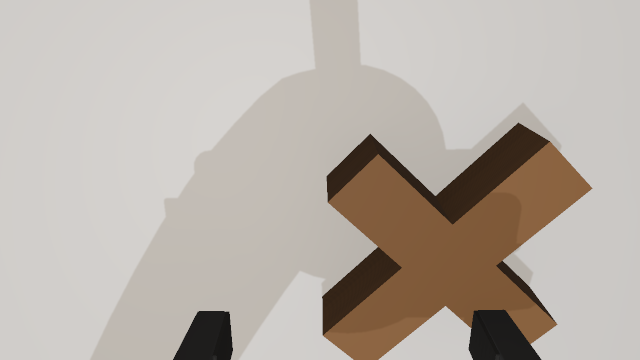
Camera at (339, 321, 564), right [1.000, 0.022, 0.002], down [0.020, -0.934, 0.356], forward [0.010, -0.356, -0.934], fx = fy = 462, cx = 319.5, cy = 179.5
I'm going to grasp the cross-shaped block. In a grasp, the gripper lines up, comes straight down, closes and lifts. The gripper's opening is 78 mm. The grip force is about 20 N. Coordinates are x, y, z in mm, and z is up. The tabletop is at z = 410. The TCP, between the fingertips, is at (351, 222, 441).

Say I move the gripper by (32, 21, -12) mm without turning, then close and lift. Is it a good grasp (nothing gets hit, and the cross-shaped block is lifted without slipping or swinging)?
Yes.
